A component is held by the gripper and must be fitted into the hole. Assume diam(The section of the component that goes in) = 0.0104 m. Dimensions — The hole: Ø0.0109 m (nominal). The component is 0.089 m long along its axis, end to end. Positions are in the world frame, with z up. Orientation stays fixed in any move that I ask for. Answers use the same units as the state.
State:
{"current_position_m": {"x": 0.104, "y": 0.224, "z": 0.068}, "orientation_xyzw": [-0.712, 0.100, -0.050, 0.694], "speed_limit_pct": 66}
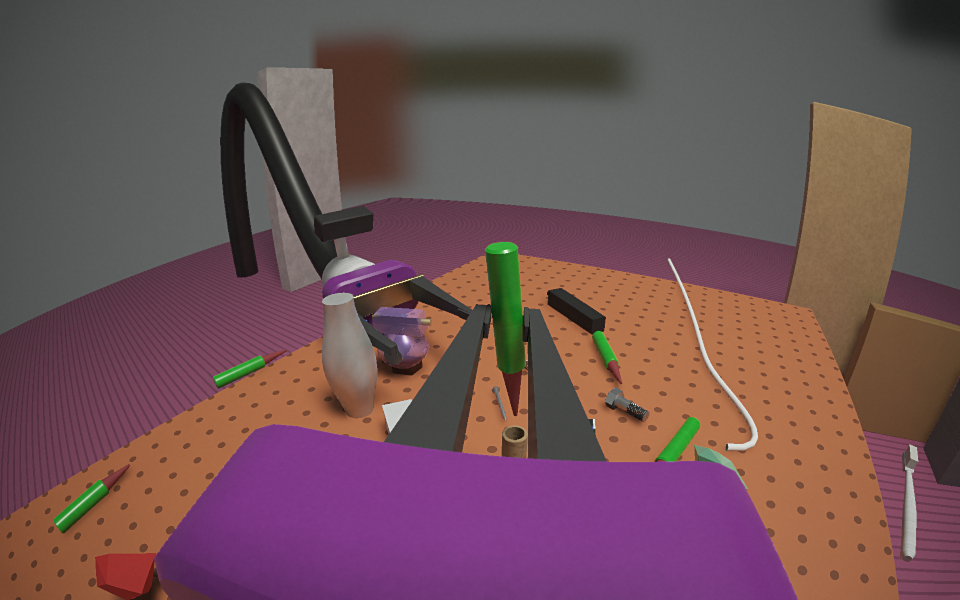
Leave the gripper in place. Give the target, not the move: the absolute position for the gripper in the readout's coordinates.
{"x": 0.104, "y": 0.224, "z": 0.068}
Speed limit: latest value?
66%
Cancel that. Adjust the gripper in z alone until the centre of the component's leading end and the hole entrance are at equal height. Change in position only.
{"x": 0.000, "y": 0.000, "z": -0.020}
